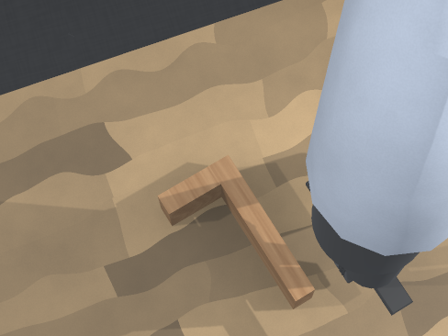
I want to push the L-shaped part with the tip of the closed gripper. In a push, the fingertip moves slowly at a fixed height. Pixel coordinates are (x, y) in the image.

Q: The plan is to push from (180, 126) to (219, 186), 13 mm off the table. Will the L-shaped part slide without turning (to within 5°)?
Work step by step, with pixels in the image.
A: In the image, it goes mostly down.
The center of mass is at (241, 222).
The push's line passes through the center of mass.
Pushing down, through the center of mass, slides it with almost no turn.
Answer: Yes
